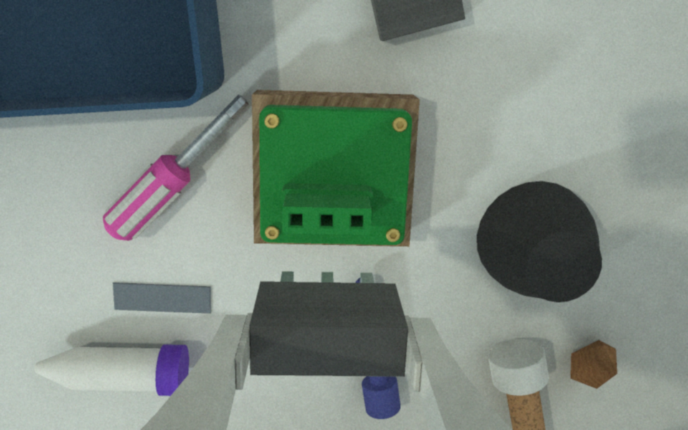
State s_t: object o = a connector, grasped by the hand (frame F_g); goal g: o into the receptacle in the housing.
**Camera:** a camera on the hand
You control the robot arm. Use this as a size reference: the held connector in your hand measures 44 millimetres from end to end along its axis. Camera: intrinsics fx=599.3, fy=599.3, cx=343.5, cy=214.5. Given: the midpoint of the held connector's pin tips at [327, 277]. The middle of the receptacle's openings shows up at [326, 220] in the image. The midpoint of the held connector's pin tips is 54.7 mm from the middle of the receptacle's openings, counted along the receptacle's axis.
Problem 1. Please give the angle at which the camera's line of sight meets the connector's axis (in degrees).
23

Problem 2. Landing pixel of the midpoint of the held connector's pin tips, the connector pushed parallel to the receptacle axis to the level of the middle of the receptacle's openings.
[326, 222]

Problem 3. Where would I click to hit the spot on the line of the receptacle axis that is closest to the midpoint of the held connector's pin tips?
[326, 275]
